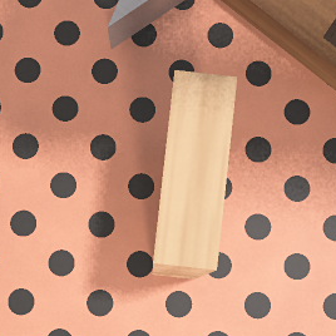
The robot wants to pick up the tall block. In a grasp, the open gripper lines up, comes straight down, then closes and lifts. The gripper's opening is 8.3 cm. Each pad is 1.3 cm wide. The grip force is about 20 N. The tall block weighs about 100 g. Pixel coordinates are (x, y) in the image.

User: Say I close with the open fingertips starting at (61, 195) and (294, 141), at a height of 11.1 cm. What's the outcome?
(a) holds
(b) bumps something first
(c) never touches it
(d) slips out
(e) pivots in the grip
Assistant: a
